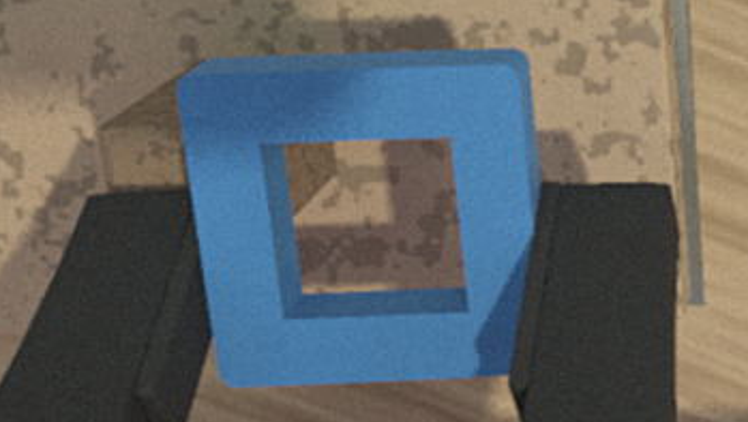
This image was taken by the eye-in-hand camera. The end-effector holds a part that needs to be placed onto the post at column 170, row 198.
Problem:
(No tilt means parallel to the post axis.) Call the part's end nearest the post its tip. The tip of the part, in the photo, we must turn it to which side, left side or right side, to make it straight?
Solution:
right

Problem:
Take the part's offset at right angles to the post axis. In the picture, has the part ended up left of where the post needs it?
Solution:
No
